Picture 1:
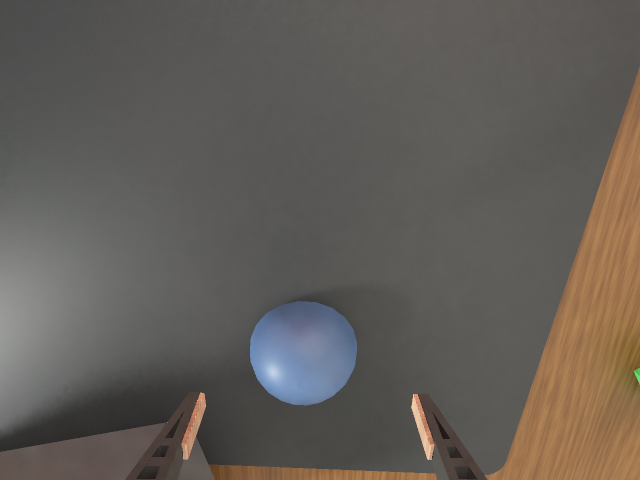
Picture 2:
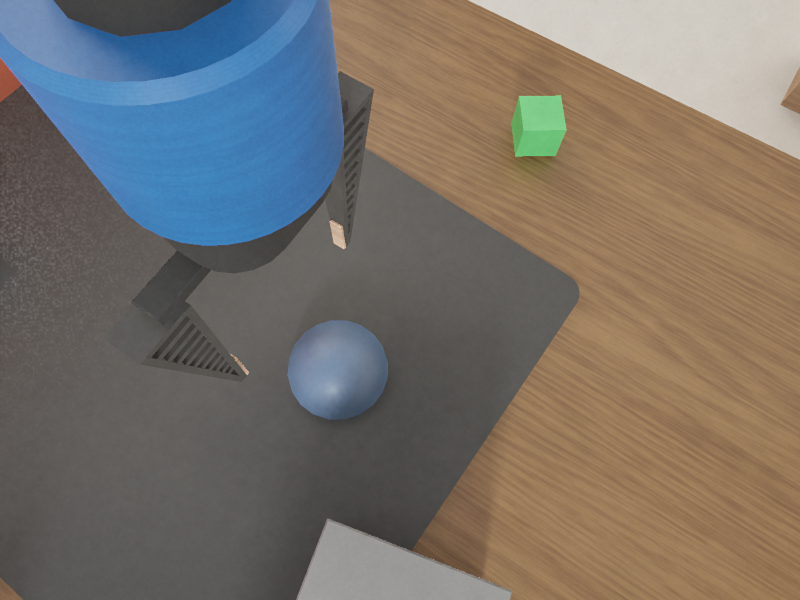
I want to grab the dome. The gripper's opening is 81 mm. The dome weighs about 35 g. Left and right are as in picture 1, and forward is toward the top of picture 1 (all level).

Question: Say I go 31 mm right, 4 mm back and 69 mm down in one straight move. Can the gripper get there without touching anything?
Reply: No.
